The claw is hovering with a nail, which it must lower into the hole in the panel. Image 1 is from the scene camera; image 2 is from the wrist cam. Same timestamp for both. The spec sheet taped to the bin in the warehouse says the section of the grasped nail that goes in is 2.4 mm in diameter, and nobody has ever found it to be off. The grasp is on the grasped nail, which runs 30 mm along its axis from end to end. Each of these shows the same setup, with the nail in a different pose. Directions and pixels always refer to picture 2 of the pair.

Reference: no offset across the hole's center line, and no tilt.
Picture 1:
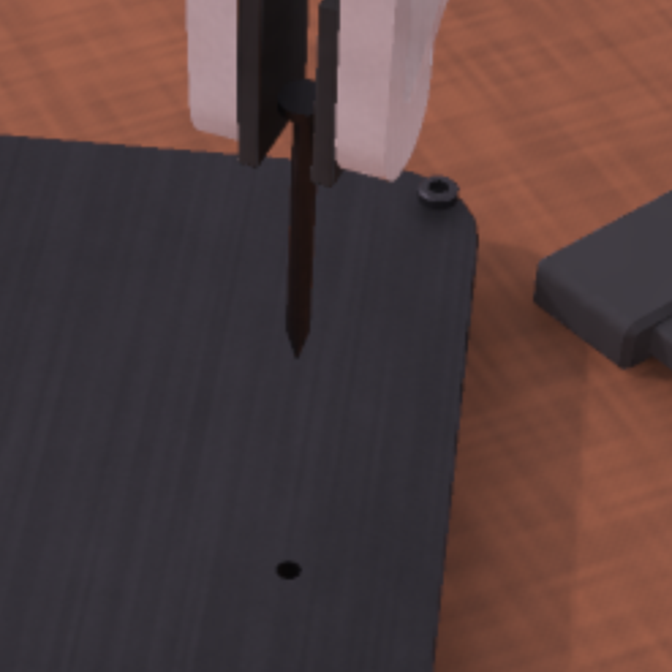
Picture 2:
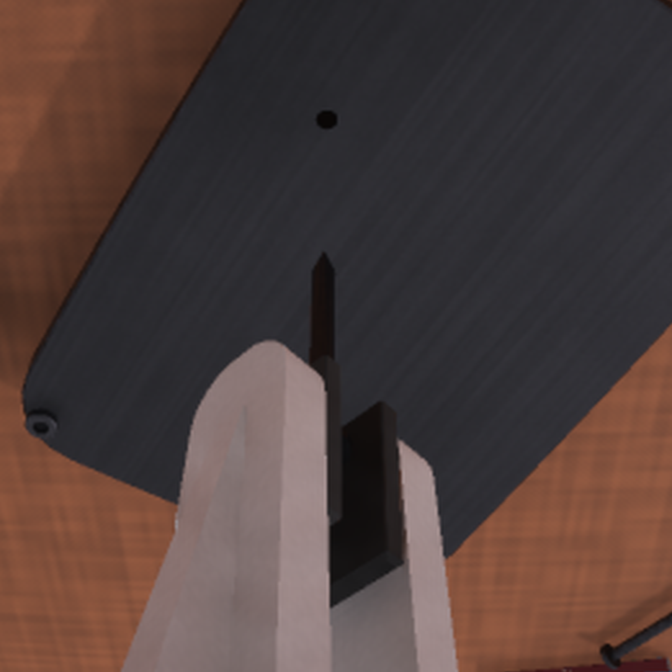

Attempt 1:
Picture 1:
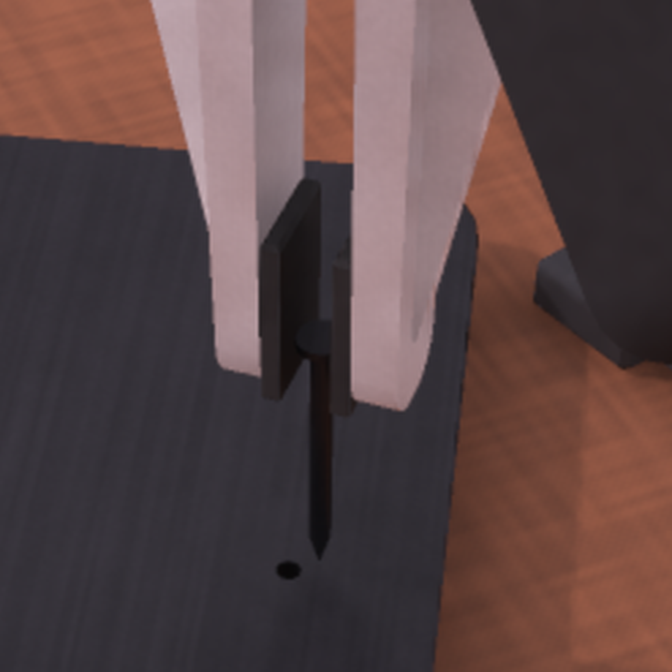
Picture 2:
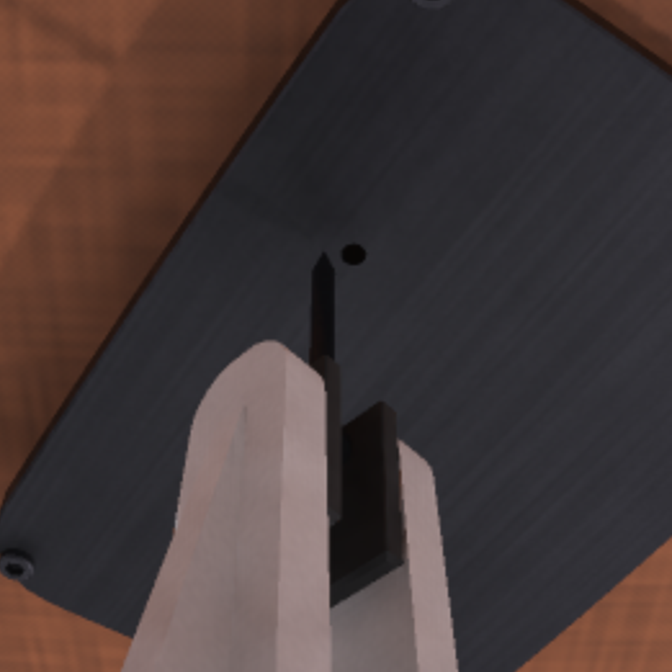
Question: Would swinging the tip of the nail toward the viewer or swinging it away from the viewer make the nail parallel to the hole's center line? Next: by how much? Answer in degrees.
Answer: 1 degree away
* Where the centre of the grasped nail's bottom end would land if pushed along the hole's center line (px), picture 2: (324, 246)
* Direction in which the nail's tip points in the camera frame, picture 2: [-0.03, -0.60, 0.80]

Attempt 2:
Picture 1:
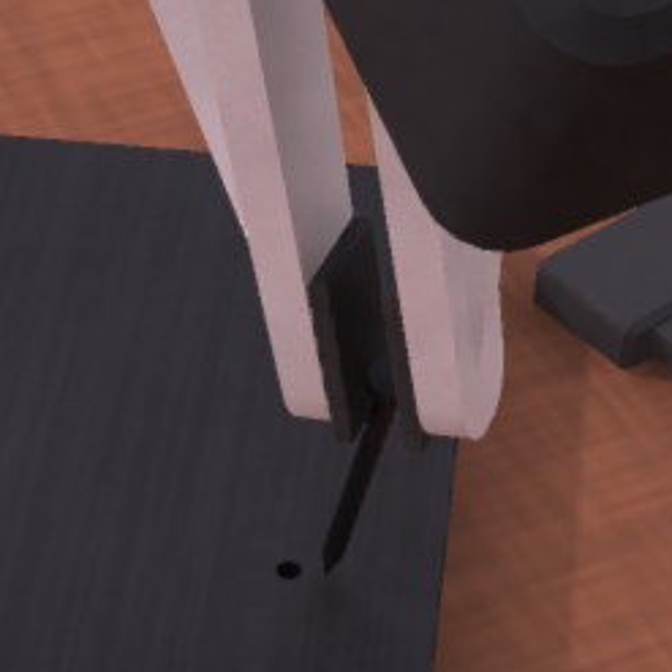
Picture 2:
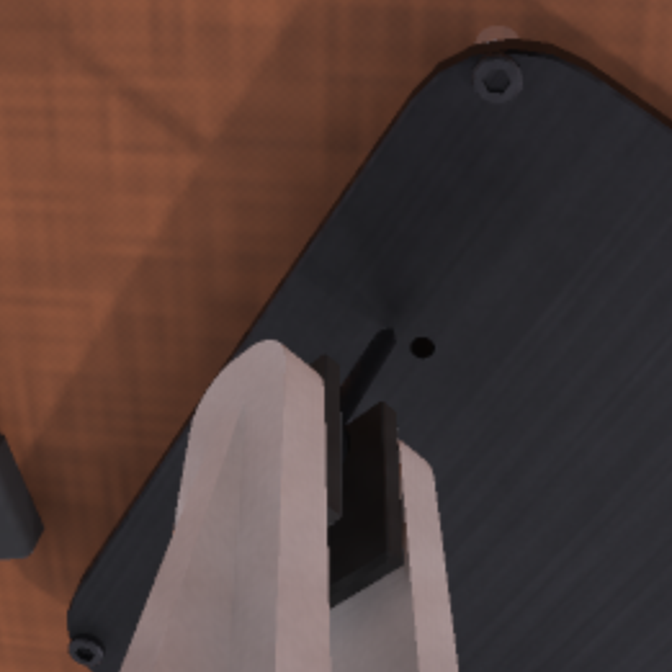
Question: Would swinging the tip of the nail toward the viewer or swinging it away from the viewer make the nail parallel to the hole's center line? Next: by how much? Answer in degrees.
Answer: 8 degrees toward
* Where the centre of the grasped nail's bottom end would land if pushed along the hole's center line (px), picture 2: (392, 328)
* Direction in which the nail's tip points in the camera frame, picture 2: [0.22, -0.32, 0.92]

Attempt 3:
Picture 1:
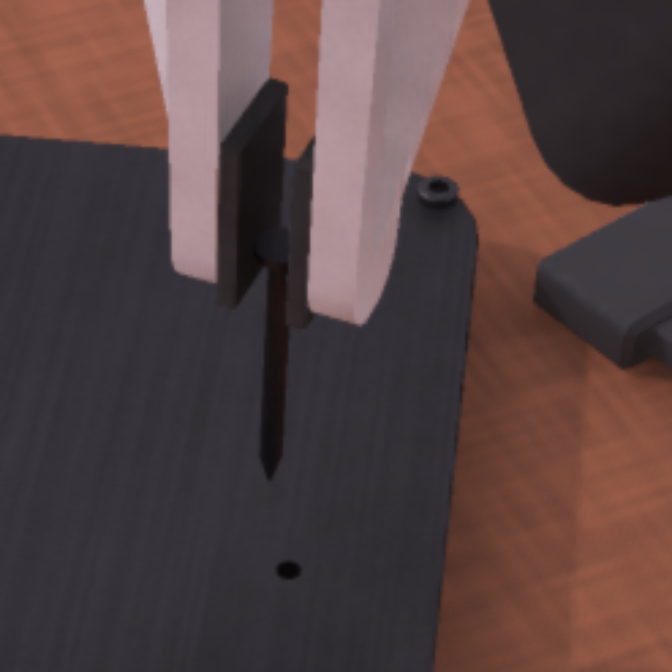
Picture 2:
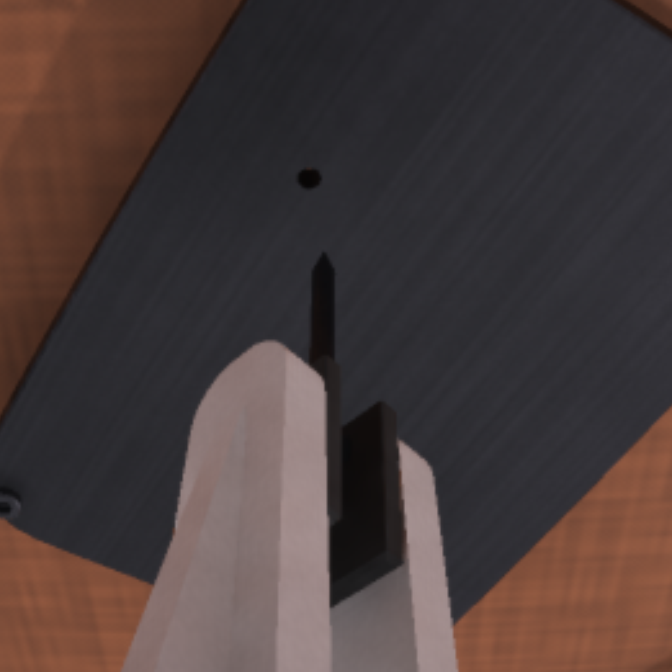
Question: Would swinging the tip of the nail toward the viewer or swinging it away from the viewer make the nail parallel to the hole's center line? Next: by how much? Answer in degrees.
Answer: 0 degrees
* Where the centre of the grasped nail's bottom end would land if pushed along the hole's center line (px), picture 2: (323, 194)
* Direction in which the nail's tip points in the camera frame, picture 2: [-0.03, -0.60, 0.80]

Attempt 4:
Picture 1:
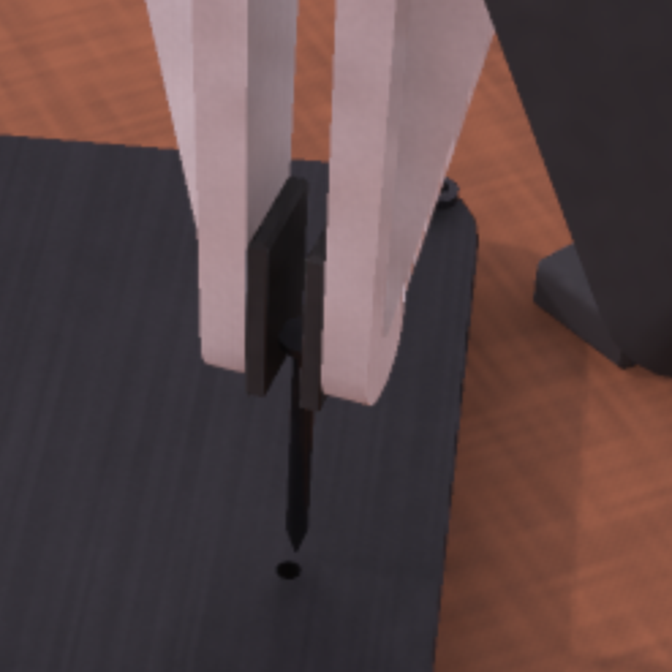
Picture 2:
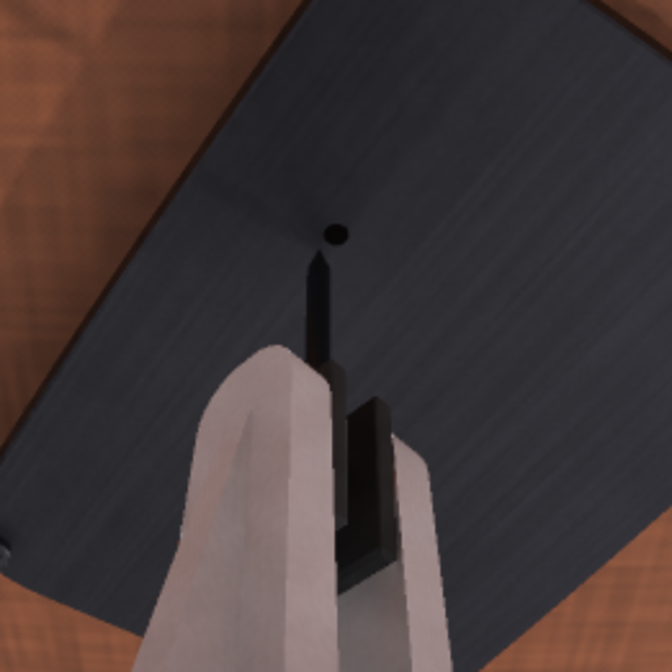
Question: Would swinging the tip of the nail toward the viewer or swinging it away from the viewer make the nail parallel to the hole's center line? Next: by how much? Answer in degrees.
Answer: 0 degrees
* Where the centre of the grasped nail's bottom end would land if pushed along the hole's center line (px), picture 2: (319, 249)
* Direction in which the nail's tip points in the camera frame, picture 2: [-0.03, -0.60, 0.80]
